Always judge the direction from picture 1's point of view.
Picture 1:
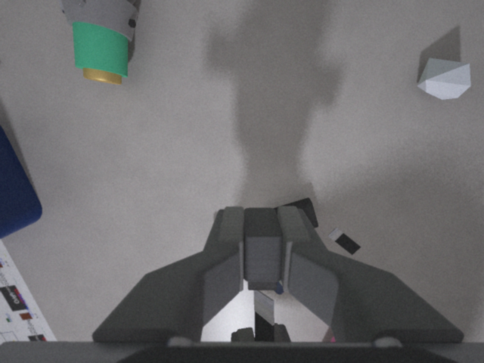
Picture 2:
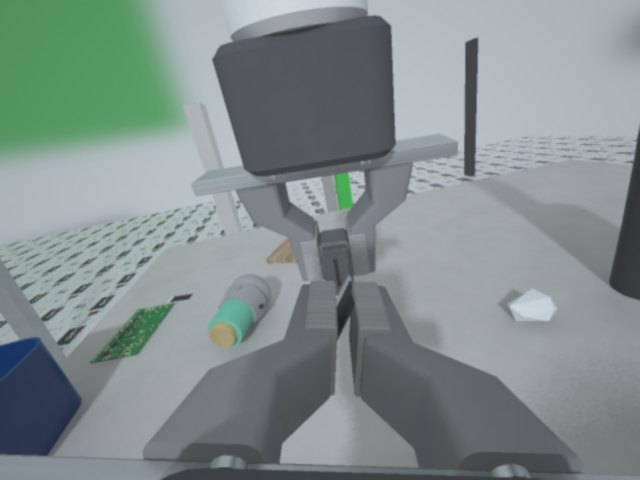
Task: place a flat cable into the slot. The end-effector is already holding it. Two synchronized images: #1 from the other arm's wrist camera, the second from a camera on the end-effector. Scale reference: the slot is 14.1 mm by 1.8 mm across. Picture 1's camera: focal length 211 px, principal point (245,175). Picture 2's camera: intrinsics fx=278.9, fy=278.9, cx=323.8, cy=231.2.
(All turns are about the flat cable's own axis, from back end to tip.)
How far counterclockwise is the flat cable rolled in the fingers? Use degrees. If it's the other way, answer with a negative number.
24.2
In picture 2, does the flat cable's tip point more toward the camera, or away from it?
away
